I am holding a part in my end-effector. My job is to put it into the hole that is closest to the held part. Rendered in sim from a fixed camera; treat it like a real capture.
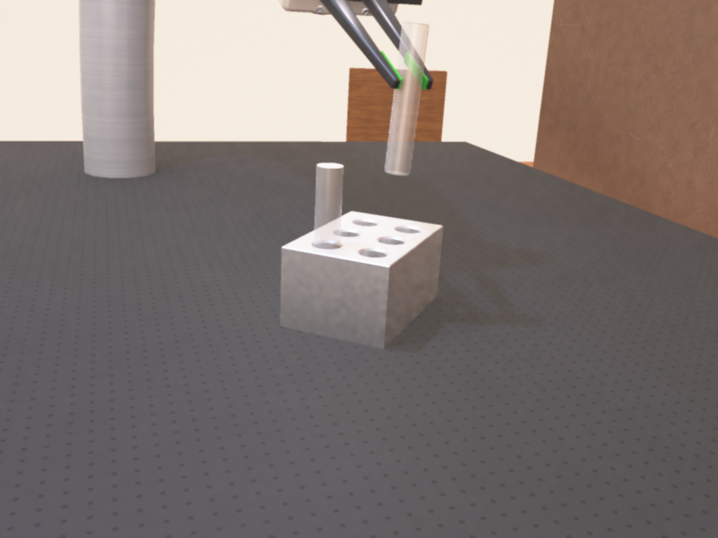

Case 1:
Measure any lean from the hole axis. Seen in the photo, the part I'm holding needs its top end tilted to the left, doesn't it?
Yes

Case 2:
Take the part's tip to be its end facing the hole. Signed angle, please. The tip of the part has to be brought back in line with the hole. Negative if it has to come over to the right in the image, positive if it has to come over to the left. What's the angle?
-3°

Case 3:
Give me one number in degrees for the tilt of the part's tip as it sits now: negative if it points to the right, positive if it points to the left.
+3°
